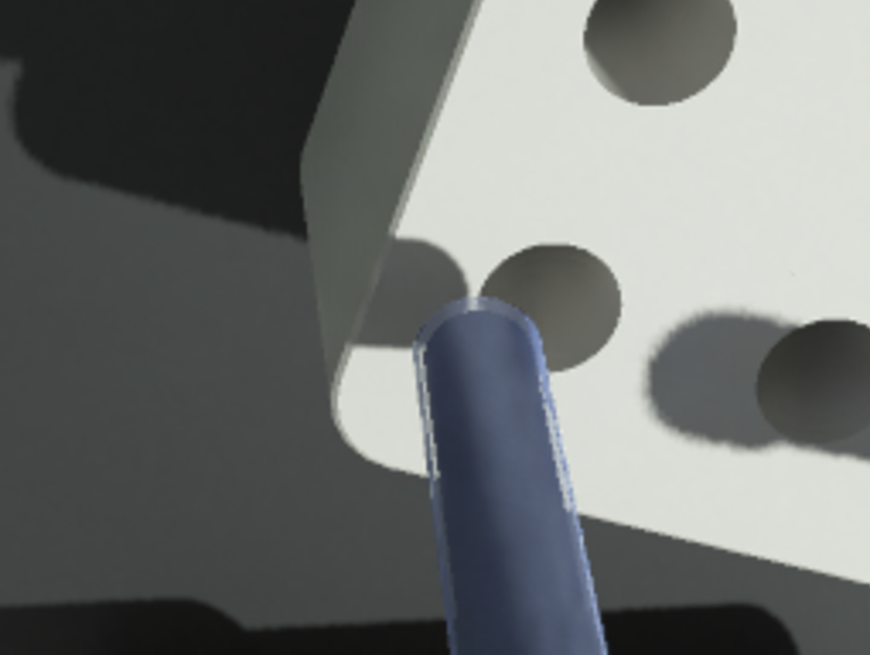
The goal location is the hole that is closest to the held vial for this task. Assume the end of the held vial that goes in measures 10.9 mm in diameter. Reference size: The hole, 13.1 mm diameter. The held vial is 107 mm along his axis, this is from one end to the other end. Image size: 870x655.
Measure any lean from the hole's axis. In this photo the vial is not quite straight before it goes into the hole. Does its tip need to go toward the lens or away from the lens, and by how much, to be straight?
Away from the lens, 5.0°

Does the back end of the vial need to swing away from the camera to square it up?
No

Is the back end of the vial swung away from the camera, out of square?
Yes

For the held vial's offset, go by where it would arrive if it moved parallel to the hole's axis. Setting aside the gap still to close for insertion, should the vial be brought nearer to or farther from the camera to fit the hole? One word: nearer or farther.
farther

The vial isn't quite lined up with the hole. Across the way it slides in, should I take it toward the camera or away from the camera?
away

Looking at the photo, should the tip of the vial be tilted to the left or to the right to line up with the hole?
To the left.

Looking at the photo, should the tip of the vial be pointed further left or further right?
It should be pointed further left.

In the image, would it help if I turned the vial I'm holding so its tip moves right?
No

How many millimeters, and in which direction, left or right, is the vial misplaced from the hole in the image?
7 mm, left
